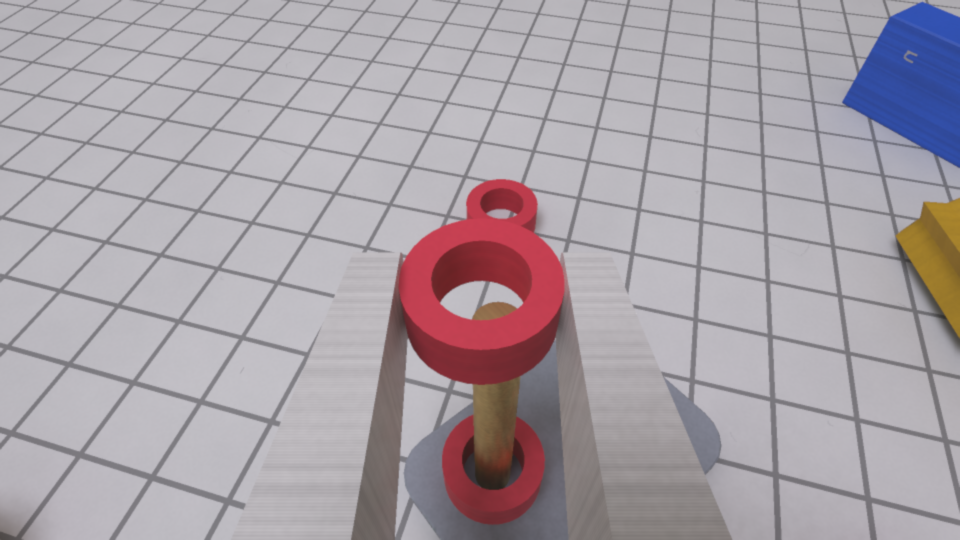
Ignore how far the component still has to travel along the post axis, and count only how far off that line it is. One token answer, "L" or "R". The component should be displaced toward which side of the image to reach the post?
R

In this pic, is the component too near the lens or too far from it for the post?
Too far

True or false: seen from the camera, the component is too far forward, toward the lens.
False

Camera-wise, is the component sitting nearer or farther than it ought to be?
farther
